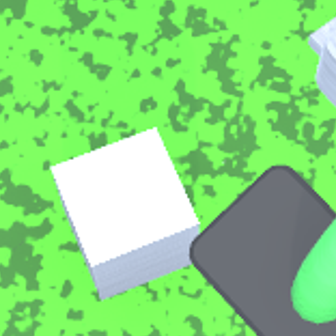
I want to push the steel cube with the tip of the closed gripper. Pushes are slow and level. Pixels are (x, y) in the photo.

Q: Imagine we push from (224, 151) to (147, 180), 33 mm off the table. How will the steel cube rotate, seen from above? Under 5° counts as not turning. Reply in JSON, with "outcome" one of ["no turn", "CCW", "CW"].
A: {"outcome": "CCW"}
